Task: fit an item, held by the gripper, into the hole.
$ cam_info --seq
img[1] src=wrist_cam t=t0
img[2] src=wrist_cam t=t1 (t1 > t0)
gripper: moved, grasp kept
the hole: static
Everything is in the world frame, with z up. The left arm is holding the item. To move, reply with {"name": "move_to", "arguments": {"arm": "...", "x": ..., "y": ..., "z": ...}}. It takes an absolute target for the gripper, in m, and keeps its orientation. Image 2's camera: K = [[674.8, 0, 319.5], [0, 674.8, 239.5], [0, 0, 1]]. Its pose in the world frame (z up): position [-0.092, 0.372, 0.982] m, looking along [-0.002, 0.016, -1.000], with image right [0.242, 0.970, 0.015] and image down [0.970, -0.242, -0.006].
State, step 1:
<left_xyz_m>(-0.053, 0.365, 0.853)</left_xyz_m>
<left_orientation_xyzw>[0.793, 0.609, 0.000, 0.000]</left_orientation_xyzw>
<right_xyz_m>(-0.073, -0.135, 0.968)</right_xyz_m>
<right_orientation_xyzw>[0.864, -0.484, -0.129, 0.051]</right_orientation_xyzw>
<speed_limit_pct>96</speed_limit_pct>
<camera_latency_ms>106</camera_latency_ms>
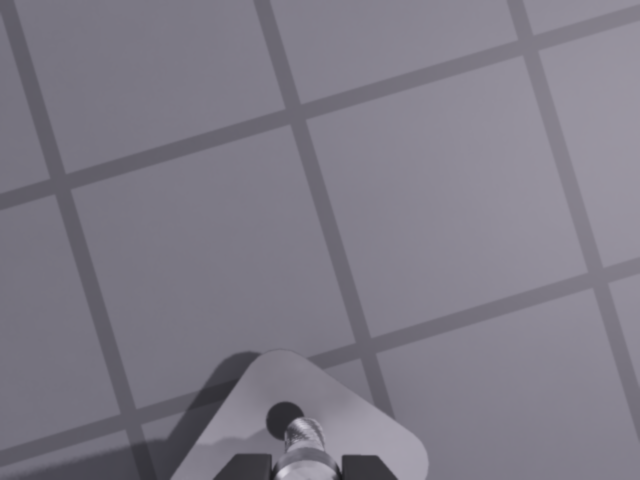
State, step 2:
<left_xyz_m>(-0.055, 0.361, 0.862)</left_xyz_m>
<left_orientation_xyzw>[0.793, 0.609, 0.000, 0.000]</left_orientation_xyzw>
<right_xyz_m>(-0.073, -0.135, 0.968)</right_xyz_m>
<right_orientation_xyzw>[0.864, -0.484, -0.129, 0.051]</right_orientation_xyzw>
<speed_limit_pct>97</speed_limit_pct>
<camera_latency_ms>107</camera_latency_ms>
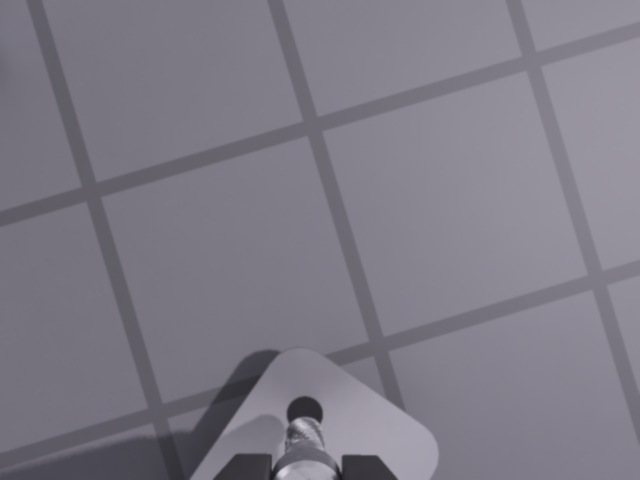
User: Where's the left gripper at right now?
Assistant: (-0.055, 0.361, 0.862)

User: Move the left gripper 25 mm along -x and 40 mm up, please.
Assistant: {"name": "move_to", "arguments": {"arm": "left", "x": -0.080, "y": 0.361, "z": 0.902}}

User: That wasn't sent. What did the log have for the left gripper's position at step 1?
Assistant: (-0.053, 0.365, 0.853)

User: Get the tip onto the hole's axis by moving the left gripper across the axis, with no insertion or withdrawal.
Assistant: {"name": "move_to", "arguments": {"arm": "left", "x": -0.056, "y": 0.361, "z": 0.862}}
